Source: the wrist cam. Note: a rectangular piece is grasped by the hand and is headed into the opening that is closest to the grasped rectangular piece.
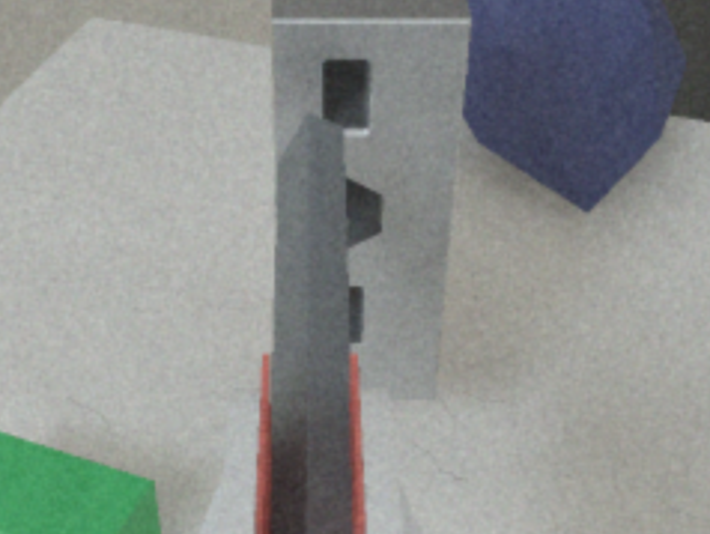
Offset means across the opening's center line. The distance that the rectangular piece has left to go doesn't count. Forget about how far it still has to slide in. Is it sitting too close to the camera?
No
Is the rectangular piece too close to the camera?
No.
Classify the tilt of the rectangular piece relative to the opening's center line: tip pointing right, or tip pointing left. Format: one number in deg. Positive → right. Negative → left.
0
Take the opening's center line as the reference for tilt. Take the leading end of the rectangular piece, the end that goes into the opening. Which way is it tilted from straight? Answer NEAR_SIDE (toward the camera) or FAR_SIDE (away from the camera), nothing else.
NEAR_SIDE
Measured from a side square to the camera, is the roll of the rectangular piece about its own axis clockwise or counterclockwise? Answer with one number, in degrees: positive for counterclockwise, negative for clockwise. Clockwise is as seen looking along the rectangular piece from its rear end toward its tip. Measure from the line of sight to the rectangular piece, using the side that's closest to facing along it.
-26
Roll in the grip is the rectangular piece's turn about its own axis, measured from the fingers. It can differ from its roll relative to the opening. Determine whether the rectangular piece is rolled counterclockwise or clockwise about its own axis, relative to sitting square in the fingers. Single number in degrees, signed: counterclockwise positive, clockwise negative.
-27
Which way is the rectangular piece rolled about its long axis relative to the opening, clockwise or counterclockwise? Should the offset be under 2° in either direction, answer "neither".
clockwise
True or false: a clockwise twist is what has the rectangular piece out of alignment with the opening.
True
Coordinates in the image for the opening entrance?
(346, 97)
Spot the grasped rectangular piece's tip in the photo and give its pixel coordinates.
(310, 146)
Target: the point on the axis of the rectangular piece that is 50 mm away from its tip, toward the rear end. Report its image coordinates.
(310, 392)
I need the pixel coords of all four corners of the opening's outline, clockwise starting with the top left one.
(321, 61), (372, 61), (369, 131), (321, 131)
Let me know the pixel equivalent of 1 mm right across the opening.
6.3
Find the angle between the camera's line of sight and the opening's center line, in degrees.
29°
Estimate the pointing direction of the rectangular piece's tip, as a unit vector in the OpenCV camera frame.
[0.00, -0.77, 0.64]
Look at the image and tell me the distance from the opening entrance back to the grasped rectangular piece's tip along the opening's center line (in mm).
12.4 mm
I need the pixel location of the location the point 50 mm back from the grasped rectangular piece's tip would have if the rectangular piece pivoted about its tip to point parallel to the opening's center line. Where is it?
(310, 362)
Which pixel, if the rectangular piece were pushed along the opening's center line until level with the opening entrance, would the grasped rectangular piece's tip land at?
(310, 105)
